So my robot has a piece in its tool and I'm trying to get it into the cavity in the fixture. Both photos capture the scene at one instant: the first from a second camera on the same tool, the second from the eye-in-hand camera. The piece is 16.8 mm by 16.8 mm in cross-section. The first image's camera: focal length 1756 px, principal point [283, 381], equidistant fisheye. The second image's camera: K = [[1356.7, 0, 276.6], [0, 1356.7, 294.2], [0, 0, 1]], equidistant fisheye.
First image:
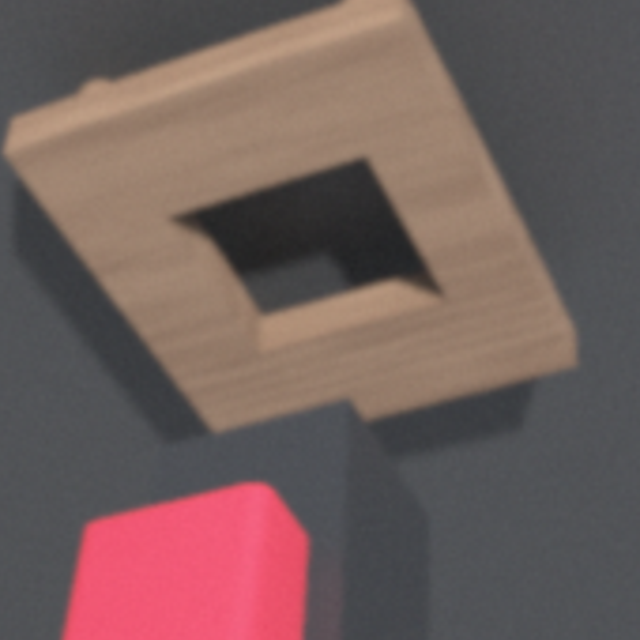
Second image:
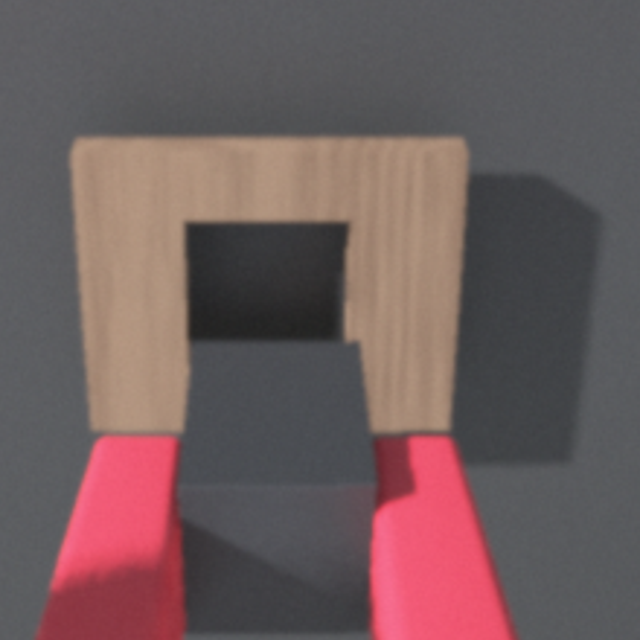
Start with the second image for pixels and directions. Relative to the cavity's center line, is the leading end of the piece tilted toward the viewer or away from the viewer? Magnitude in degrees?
0.0°

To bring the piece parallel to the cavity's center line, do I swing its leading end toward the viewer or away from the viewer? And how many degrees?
0.0°

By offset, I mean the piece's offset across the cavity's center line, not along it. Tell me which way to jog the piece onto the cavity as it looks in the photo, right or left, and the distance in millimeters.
Left, 1.0 millimeters

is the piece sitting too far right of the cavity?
yes

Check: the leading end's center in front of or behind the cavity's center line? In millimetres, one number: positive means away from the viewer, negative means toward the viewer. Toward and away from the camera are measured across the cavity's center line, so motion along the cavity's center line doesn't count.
0.5

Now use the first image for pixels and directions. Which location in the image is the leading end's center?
[296, 482]

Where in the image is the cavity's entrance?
[309, 259]

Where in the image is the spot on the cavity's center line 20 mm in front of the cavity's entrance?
[299, 429]

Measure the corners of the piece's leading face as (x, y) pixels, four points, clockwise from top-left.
[158, 446], [349, 396], [429, 517], [249, 558]

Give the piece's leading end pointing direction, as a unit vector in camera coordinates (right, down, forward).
[0.05, -0.75, 0.65]

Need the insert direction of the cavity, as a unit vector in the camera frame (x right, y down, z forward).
[0.05, -0.75, 0.66]

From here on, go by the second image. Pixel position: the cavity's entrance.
[267, 295]

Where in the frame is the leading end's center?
[276, 412]

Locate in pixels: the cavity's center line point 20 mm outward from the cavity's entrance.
[266, 383]

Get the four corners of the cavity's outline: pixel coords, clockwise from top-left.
[182, 220], [351, 220], [347, 365], [187, 365]

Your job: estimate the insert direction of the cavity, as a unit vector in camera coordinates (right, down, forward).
[0.00, -0.46, 0.89]

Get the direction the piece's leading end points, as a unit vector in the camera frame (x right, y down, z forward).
[0.00, -0.46, 0.89]

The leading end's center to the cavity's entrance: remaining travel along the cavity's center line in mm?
24.8 mm

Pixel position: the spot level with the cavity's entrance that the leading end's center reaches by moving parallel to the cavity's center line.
[275, 298]

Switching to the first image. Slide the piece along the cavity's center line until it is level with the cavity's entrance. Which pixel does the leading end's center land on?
[309, 268]
